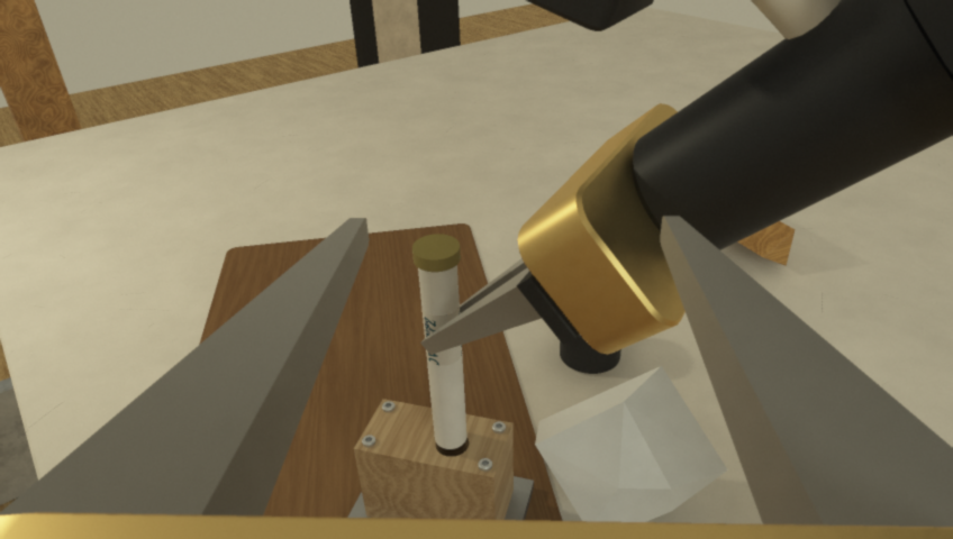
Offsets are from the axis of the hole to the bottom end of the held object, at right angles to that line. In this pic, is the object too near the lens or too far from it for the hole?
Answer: Too far
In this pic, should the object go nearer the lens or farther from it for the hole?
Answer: Nearer
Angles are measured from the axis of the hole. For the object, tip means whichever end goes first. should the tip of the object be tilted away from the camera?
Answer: no
